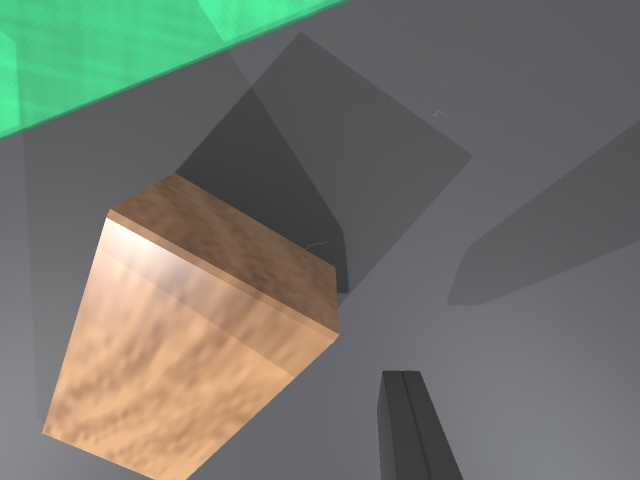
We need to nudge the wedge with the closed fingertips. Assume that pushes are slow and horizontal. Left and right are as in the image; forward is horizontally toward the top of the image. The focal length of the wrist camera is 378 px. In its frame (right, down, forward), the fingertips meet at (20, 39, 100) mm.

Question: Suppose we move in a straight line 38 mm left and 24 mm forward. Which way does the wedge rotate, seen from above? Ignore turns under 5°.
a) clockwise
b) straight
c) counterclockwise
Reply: c

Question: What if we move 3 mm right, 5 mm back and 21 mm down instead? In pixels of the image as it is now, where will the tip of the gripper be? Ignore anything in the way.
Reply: (392, 351)
